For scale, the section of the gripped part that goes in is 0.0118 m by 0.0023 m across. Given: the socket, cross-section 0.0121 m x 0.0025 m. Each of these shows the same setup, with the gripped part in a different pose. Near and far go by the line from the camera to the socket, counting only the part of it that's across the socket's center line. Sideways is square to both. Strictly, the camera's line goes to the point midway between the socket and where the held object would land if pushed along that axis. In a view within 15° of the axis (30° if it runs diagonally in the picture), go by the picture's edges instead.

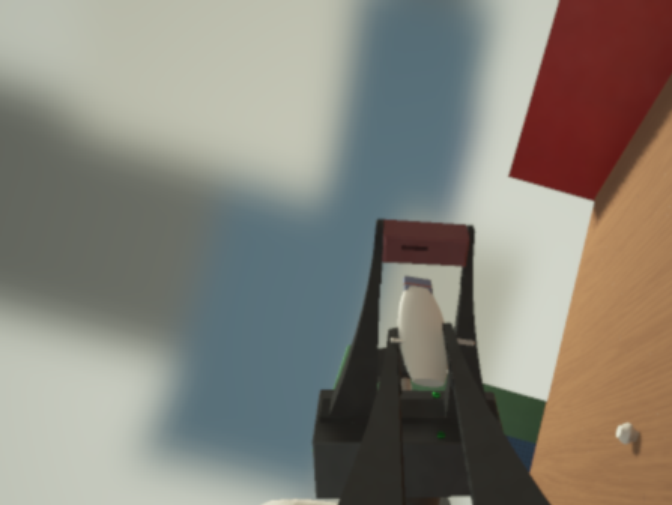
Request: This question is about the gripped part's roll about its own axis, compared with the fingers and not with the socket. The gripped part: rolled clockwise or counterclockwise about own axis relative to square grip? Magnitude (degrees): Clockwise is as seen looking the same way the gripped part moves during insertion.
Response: Clockwise, 16 degrees
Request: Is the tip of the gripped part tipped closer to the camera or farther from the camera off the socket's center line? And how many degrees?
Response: Farther, 4 degrees
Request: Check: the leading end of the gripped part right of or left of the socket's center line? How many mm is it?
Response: 0 mm
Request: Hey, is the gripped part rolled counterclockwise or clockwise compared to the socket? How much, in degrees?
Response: Clockwise, 7 degrees

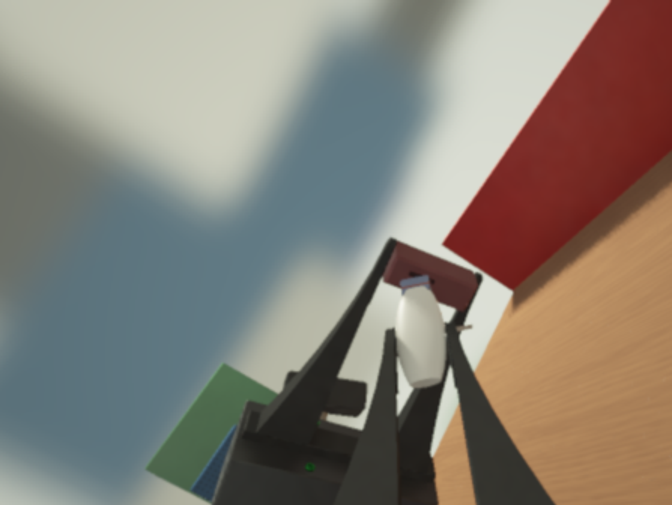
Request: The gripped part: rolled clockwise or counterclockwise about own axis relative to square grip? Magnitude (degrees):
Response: Counterclockwise, 7 degrees
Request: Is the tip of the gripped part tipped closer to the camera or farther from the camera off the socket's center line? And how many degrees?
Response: 0 degrees
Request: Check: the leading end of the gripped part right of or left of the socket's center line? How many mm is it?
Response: Left, 3 mm
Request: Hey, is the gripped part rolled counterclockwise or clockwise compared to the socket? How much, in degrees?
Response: Counterclockwise, 36 degrees

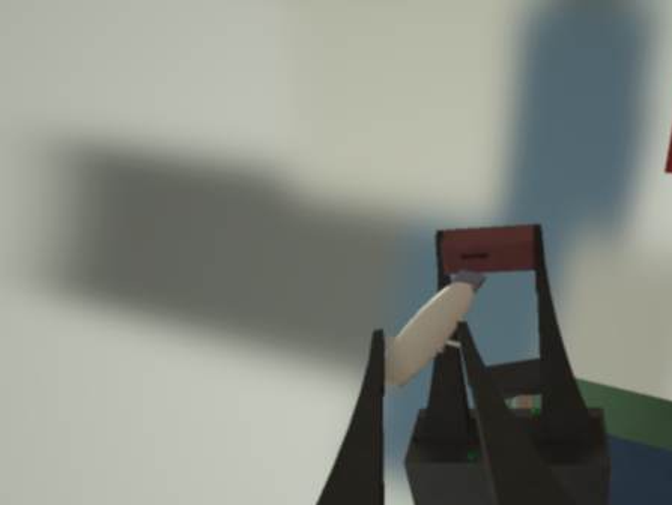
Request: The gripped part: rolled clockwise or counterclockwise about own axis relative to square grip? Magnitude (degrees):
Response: Counterclockwise, 4 degrees
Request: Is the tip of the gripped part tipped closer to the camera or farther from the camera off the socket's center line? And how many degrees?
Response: Closer, 7 degrees
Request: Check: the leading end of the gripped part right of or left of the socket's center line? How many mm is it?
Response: Right, 1 mm
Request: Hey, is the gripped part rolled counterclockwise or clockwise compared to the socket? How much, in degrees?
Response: Clockwise, 3 degrees

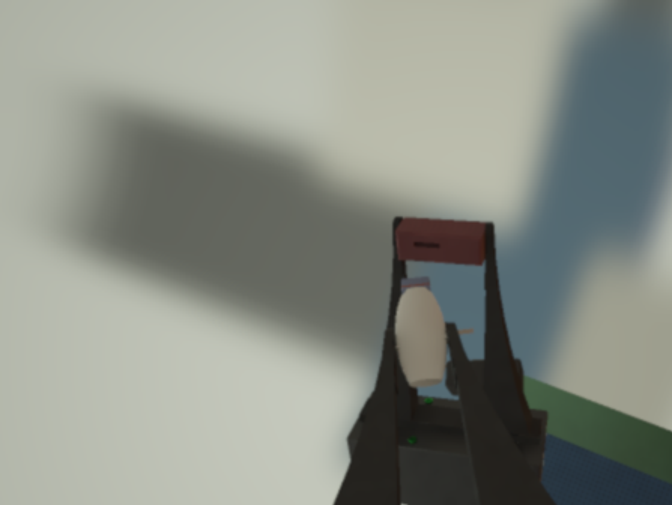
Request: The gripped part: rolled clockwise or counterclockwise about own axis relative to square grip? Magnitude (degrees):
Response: Counterclockwise, 1 degree
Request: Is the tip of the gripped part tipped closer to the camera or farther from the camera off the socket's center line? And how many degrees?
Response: Farther, 10 degrees
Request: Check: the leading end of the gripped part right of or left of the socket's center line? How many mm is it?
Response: Right, 3 mm
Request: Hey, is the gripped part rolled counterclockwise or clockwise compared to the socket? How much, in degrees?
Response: Counterclockwise, 2 degrees

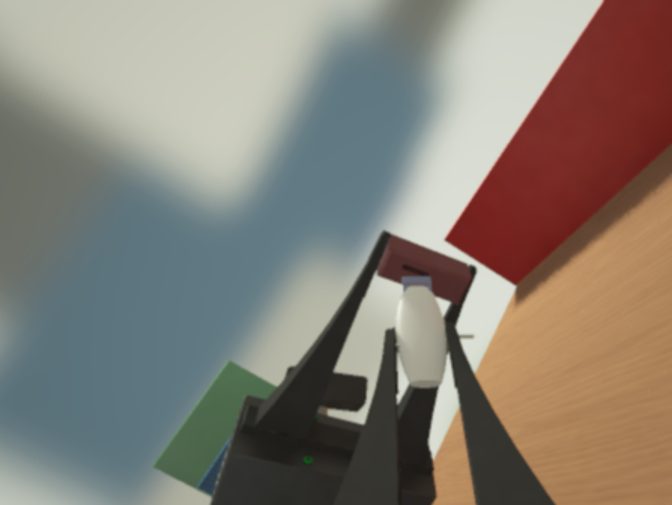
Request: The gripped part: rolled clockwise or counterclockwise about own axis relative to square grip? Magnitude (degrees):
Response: Clockwise, 7 degrees
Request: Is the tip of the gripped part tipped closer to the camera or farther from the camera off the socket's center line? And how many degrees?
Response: Closer, 1 degree
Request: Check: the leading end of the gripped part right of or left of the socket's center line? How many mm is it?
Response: 0 mm
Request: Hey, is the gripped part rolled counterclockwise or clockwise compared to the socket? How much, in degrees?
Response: Counterclockwise, 22 degrees

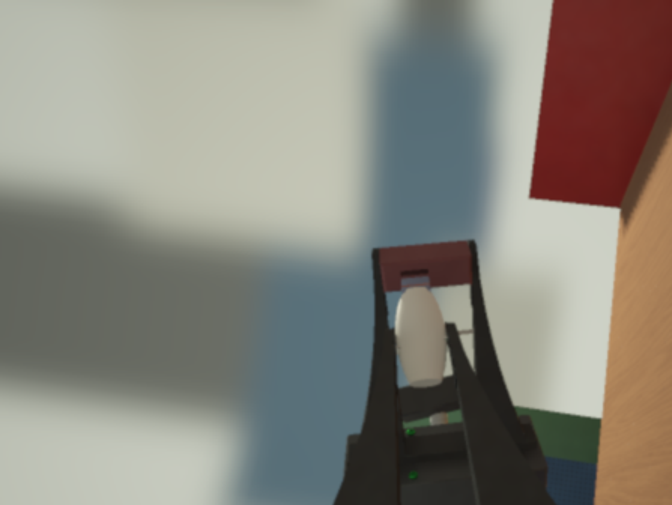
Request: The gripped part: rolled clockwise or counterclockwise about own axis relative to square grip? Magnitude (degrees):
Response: 0 degrees
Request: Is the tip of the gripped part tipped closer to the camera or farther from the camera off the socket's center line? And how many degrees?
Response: 0 degrees
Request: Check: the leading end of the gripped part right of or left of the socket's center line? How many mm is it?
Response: 0 mm
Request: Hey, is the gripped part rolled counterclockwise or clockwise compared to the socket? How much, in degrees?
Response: 0 degrees
